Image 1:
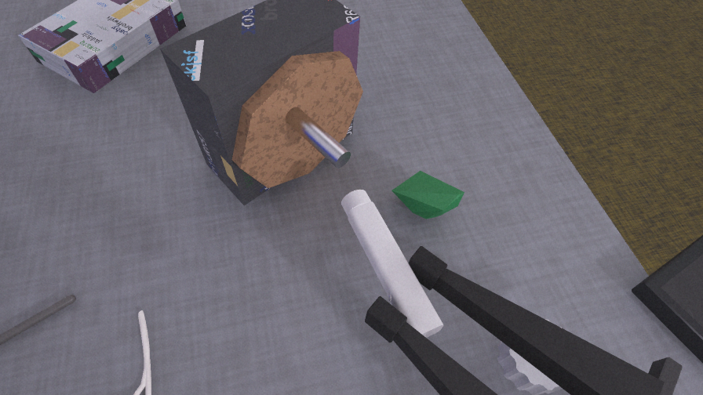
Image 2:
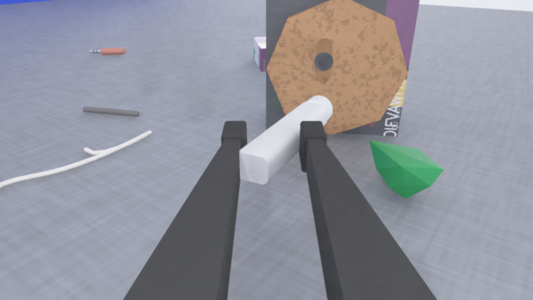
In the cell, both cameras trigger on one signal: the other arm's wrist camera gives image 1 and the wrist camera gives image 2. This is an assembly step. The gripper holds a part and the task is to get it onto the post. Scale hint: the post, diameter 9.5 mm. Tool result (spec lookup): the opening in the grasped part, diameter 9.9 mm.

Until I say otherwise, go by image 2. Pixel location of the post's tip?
[323, 61]

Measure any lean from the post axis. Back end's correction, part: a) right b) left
a

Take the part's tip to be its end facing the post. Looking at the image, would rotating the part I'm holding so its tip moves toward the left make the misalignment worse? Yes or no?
No

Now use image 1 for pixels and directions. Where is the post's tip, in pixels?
[343, 160]

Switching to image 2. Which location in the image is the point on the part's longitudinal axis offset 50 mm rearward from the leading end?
[278, 144]

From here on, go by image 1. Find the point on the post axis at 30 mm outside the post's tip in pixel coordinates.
[389, 201]

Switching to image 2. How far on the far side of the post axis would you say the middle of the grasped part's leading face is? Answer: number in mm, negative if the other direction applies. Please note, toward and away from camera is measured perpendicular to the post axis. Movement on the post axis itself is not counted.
21.5

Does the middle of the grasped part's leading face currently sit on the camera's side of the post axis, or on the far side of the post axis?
Far side

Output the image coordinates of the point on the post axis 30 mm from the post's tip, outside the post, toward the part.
[323, 78]

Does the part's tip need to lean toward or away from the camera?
It needs to lean toward the camera.

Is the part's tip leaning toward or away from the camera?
It's leaning away from the camera.

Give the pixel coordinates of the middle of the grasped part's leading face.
[319, 108]

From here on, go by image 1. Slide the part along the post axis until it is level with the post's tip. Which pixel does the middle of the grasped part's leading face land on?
[341, 186]

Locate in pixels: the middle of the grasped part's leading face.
[353, 198]

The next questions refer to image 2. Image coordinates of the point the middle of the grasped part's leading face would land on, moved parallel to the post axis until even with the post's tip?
[320, 102]

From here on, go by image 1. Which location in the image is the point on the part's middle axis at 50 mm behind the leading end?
[401, 285]

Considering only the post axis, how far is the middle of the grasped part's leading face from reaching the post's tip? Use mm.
9.2 mm

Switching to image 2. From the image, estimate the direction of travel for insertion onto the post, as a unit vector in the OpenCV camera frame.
[0.14, -0.44, 0.89]
